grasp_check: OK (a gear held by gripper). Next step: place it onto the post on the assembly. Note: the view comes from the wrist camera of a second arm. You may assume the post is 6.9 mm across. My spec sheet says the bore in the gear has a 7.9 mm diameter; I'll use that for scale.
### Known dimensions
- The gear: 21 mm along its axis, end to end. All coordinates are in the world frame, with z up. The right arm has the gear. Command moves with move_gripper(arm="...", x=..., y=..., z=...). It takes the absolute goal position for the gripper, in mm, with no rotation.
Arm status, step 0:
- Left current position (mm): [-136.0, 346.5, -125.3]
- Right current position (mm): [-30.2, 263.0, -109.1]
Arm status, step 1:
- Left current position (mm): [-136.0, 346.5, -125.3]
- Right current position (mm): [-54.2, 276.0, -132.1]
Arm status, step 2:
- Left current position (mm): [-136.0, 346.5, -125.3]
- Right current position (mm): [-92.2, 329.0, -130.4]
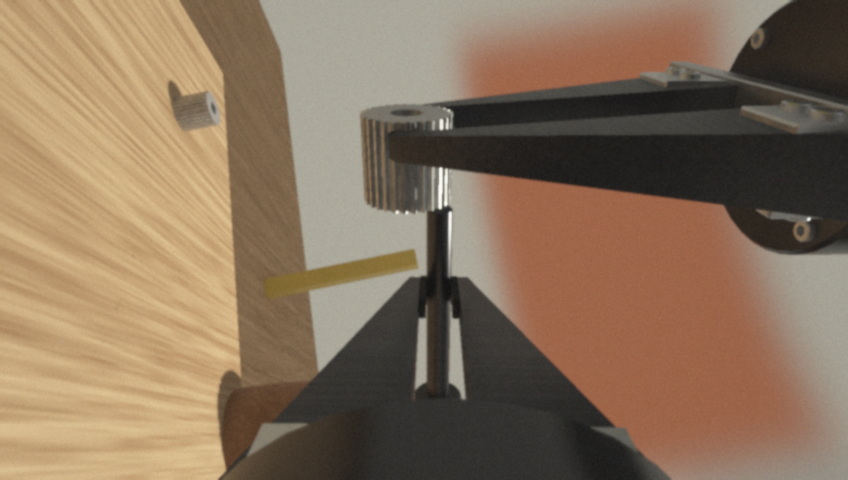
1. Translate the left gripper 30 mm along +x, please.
move_gripper(arm="left", x=-106.0, y=346.5, z=-125.3)

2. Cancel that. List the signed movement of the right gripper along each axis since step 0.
[-62.0, 66.0, -21.3]
